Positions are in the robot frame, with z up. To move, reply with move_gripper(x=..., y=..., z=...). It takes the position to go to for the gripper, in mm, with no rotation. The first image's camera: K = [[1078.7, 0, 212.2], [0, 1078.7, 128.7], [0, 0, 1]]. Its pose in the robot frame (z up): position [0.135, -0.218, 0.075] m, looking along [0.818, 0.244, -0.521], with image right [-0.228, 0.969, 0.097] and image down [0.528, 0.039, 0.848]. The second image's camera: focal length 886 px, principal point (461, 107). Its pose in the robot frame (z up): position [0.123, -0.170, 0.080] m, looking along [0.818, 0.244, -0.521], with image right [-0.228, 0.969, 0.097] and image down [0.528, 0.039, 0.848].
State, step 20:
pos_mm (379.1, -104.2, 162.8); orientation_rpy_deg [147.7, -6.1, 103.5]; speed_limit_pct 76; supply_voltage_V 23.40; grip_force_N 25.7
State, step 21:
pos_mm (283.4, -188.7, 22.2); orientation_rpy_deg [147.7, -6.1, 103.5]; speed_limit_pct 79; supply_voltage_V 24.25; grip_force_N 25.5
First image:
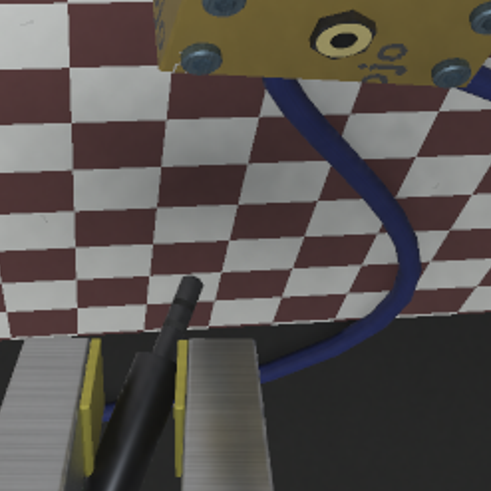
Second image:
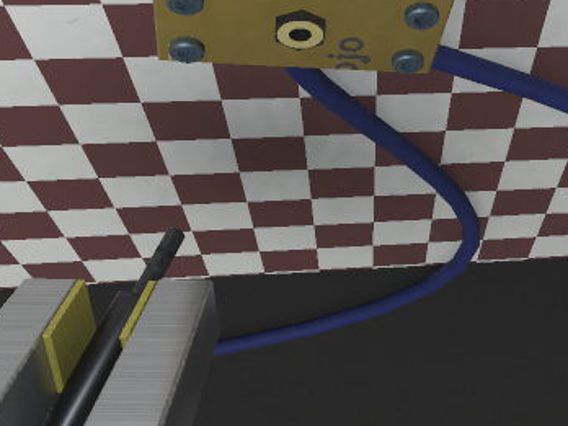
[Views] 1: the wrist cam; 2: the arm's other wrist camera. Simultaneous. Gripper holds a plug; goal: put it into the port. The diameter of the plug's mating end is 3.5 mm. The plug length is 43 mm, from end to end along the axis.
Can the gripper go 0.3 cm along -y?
move_gripper(x=283.4, y=-191.7, z=22.2)

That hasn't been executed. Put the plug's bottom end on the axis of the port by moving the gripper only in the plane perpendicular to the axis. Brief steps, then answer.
Now at (283.4, -188.7, 22.2)
Move by (-24.4, 20.4, 0.0)
x: 283.4 - 24.4 = 259.0
y: -188.7 + 20.4 = -168.3
z: 22.2 + 0.0 = 22.2
=> move_gripper(x=259.0, y=-168.3, z=22.2)

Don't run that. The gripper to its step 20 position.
move_gripper(x=379.1, y=-104.2, z=162.8)
